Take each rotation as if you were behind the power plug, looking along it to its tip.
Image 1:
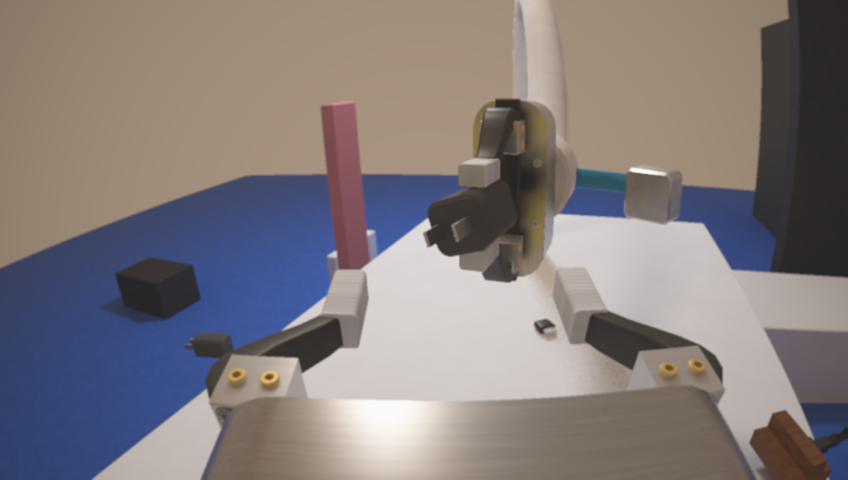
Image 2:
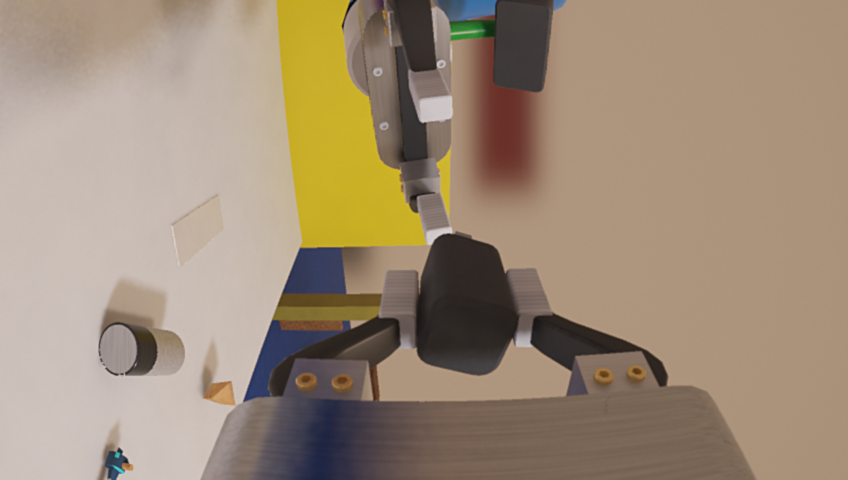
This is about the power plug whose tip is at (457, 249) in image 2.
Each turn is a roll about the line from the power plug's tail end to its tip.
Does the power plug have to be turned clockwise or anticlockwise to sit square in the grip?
Anticlockwise
